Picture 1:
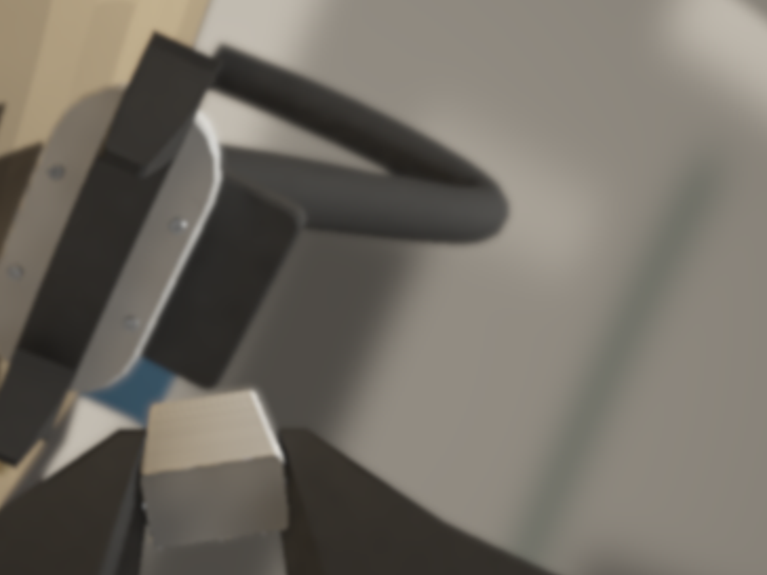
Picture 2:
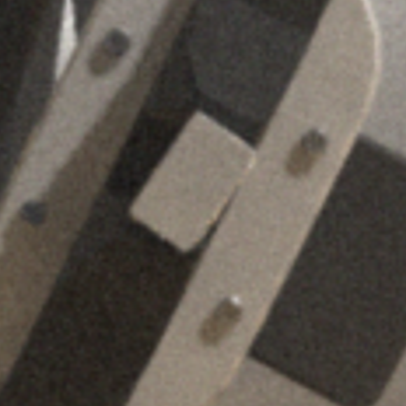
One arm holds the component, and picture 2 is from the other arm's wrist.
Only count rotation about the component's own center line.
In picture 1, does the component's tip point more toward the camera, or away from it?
away
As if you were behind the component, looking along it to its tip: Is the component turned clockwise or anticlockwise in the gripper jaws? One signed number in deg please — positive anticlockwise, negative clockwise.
7.9
